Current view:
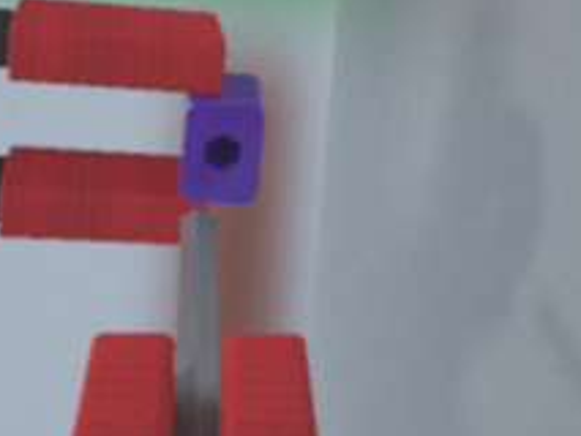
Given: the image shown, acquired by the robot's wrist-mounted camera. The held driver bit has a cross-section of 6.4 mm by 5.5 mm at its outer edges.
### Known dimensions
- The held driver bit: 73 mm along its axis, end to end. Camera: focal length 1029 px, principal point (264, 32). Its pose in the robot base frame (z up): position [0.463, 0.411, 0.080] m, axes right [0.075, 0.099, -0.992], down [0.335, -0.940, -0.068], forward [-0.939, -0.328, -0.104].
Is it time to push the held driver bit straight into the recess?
Not yet. Turn the held driver bit 4° clockwise, as seen from its tail end. Shift the held driver bit 4.0 mm to the right and 8.8 mm toward the viewer. Then push it straight in.
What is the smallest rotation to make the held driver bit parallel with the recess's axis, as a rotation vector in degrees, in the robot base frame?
[0, -1, 1]
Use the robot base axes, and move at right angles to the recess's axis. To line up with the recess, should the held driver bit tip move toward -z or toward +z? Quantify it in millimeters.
3.5 mm -z
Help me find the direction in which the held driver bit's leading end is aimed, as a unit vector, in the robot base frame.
[-1.00, -0.02, -0.02]
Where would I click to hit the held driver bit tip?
(198, 224)
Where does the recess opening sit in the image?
(223, 153)
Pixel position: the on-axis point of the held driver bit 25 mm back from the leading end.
(197, 309)
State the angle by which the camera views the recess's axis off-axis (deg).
24
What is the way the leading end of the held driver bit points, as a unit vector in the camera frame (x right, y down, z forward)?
[-0.06, -0.31, 0.95]
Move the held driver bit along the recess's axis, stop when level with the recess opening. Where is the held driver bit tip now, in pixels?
(199, 198)
